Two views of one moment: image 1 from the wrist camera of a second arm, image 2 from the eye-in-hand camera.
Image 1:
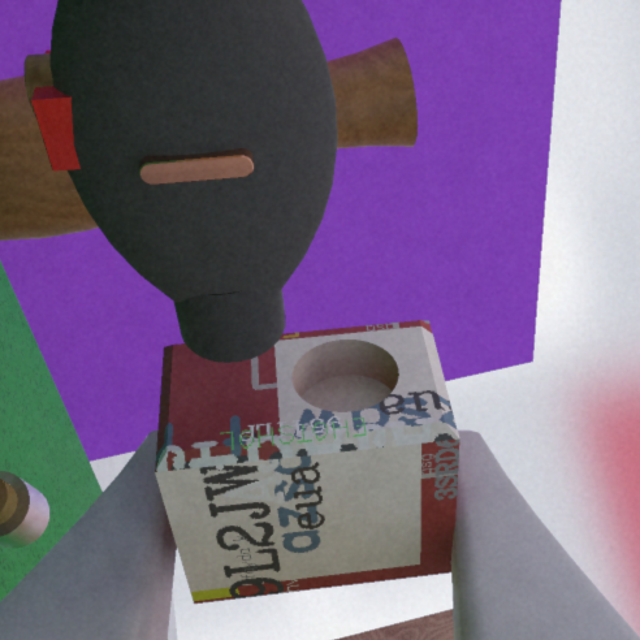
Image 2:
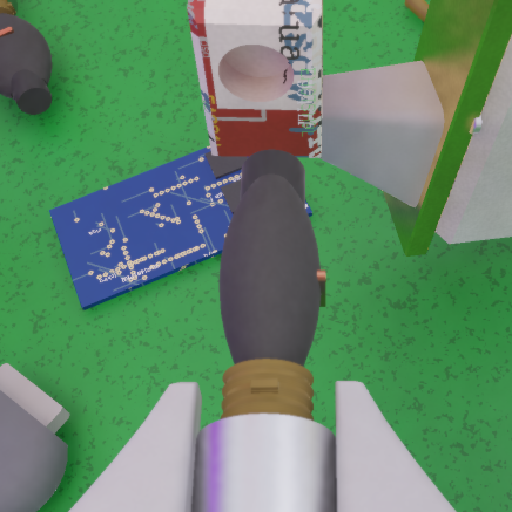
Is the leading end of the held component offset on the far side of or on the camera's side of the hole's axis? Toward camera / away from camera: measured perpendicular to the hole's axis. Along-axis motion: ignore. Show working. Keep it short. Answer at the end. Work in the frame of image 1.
Image 1: leading end at (234, 328), hole at (345, 374)
Image 2: leading end at (273, 170), hole at (256, 74)
Let g be the gap along the axis, d the offset away from image 1's camera, and s the offset to the right in image 1
s ≈ -11.2 mm
In image 1 it looks 5.4 mm out along the axis: 0.74 g + 0.68 d + 0.05 s = 5.4
In image 2 it looks 4.0 mm across the axis (right is positive): -0.99 d - 0.14 s = 4.0
Solving: g = 10.3 mm, d = -2.5 mm
Answer: camera's side
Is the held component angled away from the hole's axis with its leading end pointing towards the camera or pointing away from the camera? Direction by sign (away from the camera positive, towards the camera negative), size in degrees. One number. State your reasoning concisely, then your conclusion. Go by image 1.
Leading end at (234, 328)
30 mm back along its center line: (185, 42)
If it were straight, that would be at (183, 39)
The difference has a component of 3.3 px towards the camera
At about 5.15 px/mm, that's 3.3 / 5.15 = 0.6 mm
Its rear end leans asin(0.6 / 30) = 1° that way, so its leading end points away from the camera
Answer: +1
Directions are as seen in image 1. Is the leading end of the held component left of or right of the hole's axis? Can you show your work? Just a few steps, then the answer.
Leading end at (234, 328), hole at (345, 374)
Gap along the axis ≈ 10.3 mm
Pushed straight in, it lands at (246, 400)
Its miss has a component of 101.1 px left
Scale that way ≈ 9.01 px/mm
Offset = 101.1 / 9.01 = 11.2 mm
Answer: left
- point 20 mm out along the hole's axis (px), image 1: (335, 224)
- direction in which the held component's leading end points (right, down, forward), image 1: [0.01, 0.71, 0.71]
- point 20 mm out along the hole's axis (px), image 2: (249, 170)
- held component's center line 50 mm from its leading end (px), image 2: (266, 449)
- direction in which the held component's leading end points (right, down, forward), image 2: [-0.03, -0.88, 0.48]
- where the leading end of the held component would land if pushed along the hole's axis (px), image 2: (275, 124)
